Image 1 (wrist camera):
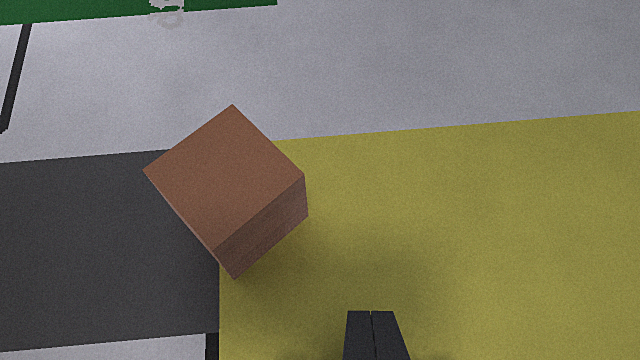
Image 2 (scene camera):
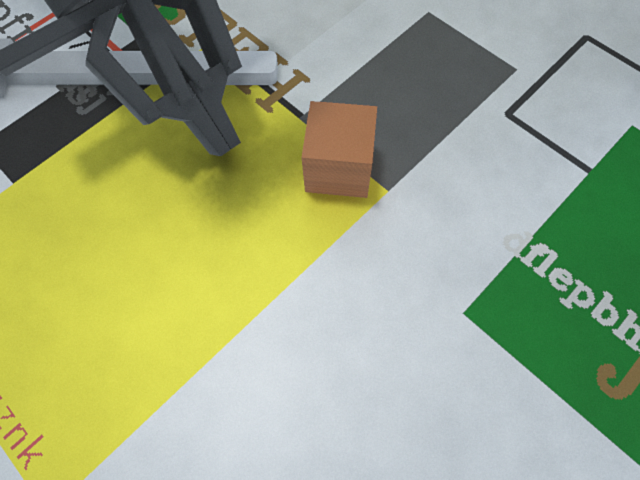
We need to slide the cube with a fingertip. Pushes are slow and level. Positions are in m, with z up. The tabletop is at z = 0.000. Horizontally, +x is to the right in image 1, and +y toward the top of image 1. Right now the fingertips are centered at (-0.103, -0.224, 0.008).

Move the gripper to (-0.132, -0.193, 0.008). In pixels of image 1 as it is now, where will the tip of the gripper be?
(262, 230)

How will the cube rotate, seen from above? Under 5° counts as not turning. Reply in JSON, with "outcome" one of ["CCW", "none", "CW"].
{"outcome": "none"}
